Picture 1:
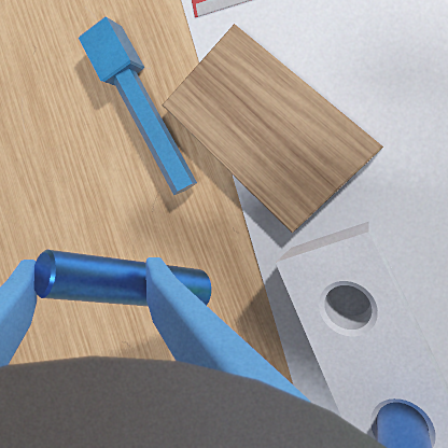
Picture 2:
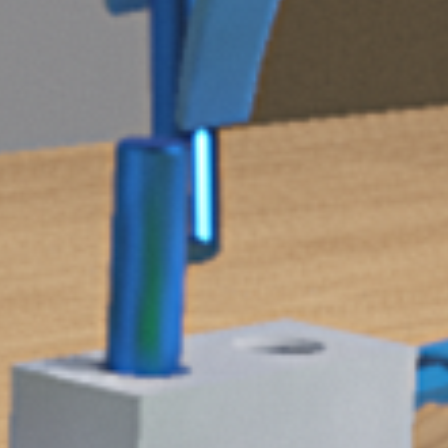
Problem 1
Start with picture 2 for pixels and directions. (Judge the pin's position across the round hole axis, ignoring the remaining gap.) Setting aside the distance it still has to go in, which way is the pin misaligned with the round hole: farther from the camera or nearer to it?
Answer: Farther
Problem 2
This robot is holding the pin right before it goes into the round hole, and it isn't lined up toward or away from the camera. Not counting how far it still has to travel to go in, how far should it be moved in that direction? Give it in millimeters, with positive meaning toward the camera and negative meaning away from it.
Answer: +41.0 mm
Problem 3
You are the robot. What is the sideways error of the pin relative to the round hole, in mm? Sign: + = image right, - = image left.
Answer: -17.4 mm
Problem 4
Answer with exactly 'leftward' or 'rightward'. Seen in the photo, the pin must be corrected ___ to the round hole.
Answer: rightward
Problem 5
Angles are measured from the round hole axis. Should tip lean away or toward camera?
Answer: away
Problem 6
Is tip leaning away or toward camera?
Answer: toward
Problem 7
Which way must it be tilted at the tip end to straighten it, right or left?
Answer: left
